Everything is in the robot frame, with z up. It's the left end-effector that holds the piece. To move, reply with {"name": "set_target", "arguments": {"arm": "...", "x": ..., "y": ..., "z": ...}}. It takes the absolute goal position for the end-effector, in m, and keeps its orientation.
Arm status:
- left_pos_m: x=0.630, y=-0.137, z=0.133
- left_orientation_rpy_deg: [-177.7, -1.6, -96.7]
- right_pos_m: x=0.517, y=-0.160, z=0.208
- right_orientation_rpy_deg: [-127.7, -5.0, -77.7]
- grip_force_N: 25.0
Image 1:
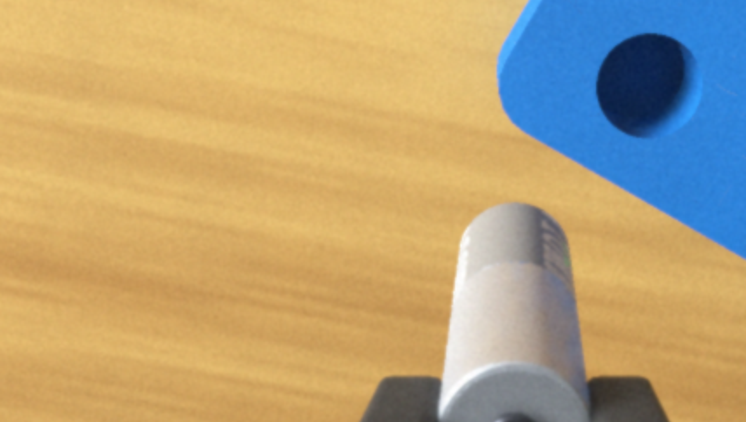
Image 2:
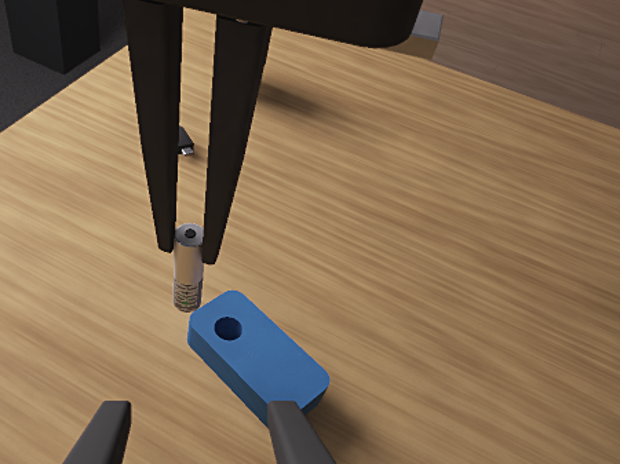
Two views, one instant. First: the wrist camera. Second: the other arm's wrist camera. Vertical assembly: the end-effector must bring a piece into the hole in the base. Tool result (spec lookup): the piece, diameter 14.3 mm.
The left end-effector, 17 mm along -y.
{"name": "set_target", "arguments": {"arm": "left", "x": 0.630, "y": -0.154, "z": 0.133}}
